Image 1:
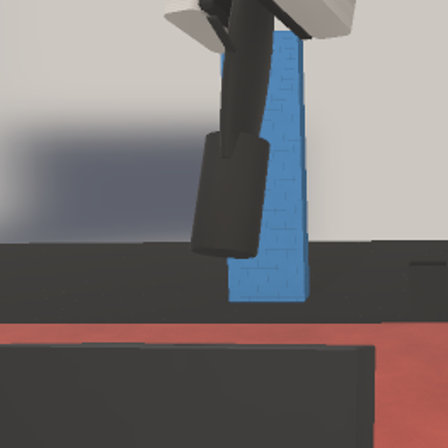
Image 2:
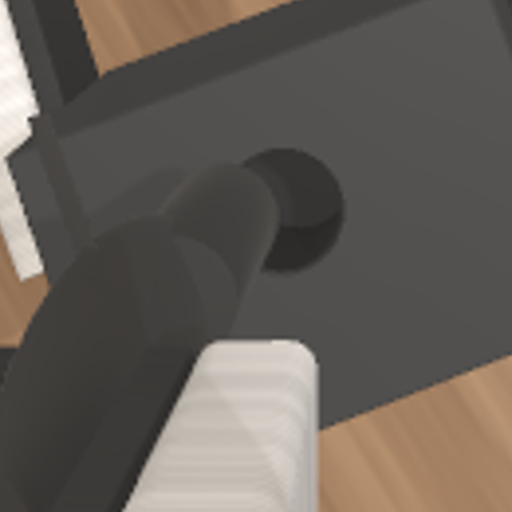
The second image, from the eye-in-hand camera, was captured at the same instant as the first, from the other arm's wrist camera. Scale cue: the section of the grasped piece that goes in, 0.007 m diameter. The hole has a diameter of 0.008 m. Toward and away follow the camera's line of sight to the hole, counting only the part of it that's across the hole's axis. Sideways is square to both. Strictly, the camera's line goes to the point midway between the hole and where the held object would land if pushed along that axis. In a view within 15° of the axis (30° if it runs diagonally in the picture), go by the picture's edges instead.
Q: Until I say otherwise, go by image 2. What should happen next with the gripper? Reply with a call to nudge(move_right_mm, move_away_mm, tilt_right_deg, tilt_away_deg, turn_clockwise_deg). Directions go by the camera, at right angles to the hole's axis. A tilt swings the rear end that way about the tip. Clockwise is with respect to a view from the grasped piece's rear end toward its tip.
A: nudge(3.2, 1.2, 0, -4, 0)
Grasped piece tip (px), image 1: (223, 253)
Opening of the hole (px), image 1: (214, 344)
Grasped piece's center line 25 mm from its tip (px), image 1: (251, 38)
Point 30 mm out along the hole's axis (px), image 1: (233, 81)
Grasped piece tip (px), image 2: (222, 217)
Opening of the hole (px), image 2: (281, 211)
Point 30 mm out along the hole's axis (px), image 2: (192, 403)
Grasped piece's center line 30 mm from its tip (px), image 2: (68, 476)
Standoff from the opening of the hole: 9 mm
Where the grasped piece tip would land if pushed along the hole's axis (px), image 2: (247, 174)
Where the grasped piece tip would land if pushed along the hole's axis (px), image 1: (217, 345)
